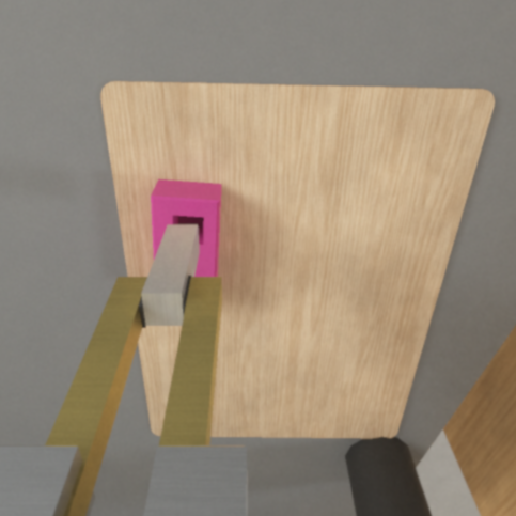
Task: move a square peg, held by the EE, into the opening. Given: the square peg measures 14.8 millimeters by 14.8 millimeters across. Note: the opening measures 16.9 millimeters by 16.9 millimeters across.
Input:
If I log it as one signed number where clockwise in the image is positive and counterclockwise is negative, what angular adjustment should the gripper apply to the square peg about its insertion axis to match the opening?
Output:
4°

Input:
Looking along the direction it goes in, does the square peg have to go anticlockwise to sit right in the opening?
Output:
No

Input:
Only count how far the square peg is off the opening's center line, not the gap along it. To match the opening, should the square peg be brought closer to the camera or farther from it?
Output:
Farther

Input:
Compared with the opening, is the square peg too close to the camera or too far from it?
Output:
Too close

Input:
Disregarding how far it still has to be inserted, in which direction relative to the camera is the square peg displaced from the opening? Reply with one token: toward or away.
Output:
toward

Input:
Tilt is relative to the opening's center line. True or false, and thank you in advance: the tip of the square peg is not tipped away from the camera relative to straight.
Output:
False

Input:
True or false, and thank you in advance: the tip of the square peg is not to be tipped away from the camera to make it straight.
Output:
True
